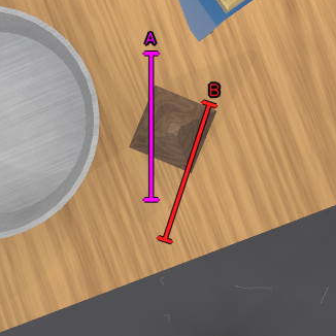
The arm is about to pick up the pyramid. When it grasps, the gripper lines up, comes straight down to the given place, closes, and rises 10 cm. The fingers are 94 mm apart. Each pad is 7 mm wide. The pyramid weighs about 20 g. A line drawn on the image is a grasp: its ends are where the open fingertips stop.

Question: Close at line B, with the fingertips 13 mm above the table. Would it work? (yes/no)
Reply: no
